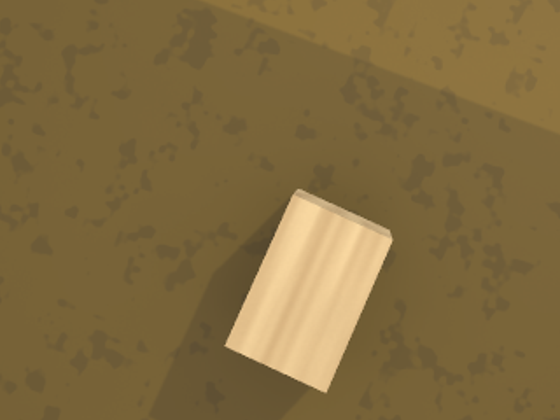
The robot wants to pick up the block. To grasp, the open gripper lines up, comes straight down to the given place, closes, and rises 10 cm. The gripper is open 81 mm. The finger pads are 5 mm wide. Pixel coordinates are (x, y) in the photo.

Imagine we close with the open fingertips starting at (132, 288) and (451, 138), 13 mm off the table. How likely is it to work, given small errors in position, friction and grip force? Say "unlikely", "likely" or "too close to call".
unlikely
